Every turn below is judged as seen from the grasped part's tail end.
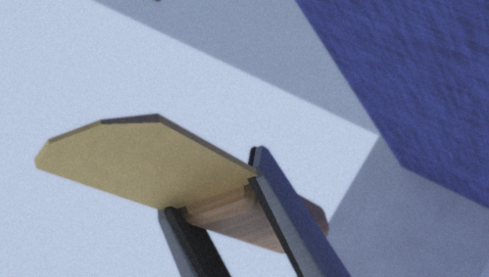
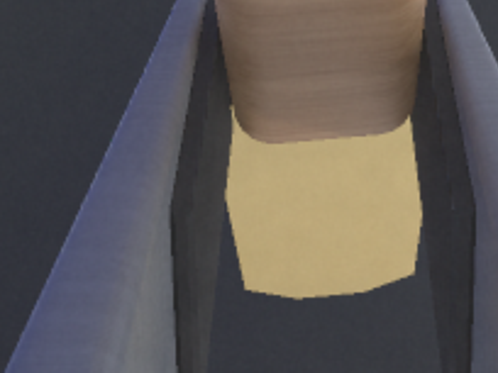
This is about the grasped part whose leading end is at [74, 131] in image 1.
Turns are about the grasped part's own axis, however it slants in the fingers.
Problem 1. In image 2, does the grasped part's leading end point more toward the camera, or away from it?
Away
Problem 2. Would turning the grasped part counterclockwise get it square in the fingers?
No
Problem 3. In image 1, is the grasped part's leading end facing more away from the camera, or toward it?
Toward
